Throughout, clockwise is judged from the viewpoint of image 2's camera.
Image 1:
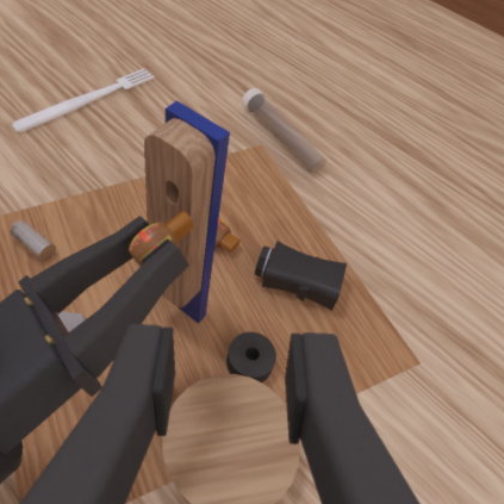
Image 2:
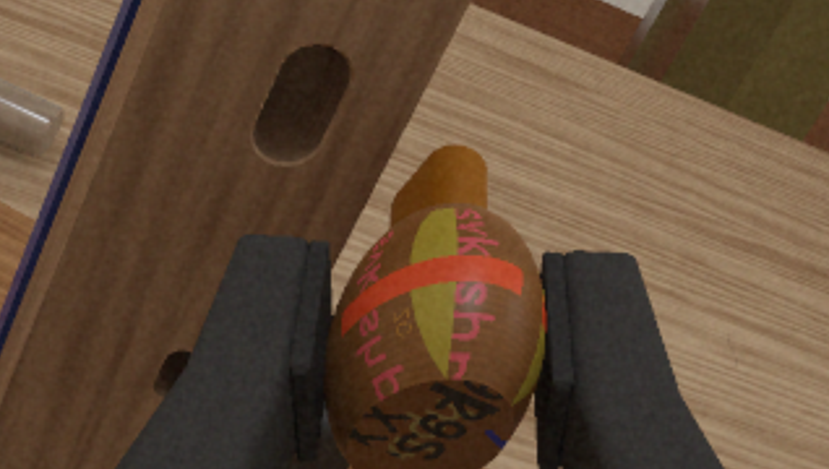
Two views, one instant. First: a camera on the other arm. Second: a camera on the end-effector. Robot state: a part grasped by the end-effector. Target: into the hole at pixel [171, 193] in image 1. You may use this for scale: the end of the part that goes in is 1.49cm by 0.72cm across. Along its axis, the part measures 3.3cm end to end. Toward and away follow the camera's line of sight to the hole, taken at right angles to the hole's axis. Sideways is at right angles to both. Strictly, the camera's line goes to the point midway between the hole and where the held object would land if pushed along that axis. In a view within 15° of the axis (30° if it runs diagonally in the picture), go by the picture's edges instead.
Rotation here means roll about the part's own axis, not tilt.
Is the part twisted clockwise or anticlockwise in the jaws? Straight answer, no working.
Clockwise
